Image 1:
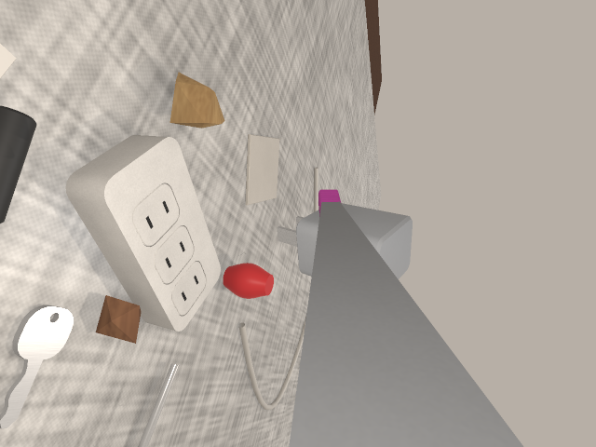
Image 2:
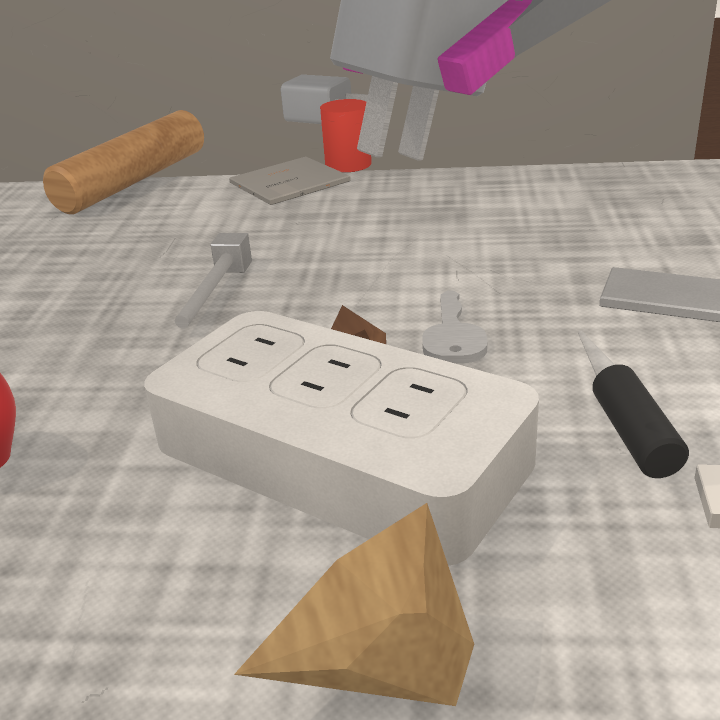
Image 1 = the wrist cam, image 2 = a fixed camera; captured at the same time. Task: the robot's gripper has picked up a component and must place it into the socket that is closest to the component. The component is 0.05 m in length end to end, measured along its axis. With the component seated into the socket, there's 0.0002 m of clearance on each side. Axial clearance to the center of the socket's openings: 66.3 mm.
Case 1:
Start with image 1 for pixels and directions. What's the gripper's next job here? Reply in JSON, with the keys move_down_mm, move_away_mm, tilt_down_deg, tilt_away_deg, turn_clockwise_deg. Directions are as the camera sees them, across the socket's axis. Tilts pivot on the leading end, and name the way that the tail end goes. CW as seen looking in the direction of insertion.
{"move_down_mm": 2.6, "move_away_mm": -2.9, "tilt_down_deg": -6, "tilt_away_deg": 18, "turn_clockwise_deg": -15}
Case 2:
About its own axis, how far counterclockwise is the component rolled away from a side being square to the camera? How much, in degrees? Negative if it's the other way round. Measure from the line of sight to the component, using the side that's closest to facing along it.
30.5
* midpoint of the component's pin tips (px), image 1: (287, 228)
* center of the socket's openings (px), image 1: (157, 214)
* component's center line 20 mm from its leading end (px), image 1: (326, 238)
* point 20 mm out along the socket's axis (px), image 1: (192, 219)
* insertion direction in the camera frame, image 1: [-0.94, -0.13, 0.32]
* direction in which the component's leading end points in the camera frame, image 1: [-0.78, -0.20, 0.59]
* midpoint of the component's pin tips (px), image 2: (390, 155)
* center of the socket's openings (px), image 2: (409, 400)
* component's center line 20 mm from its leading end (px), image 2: (411, 59)
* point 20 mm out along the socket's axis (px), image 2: (406, 333)
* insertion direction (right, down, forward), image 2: [0.06, 0.85, 0.53]
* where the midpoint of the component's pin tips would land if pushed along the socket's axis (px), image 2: (401, 408)
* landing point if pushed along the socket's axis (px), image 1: (162, 209)
